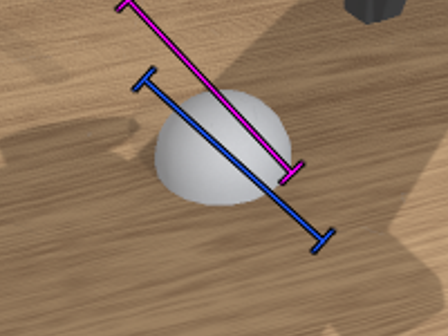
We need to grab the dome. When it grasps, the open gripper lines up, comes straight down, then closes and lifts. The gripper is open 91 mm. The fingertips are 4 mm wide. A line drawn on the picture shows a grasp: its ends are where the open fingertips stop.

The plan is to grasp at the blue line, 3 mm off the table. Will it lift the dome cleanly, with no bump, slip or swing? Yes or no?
Yes
